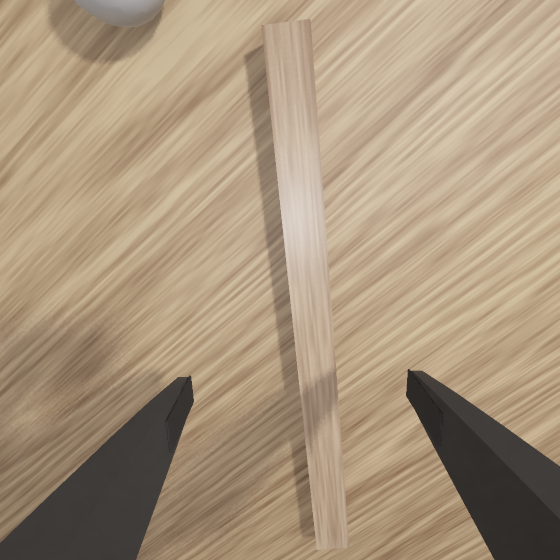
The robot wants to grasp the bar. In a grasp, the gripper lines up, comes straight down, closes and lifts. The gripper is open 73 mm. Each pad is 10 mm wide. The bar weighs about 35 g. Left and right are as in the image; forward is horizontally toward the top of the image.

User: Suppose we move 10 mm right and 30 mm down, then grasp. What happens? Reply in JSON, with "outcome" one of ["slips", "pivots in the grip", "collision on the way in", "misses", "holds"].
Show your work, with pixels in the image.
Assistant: Open fingertips: (233, 348) and (402, 343)
Their height above the table: 17 mm
Way in: clear.
Between the pads: nothing. They close 3 mm short of it.
Answer: {"outcome": "misses"}
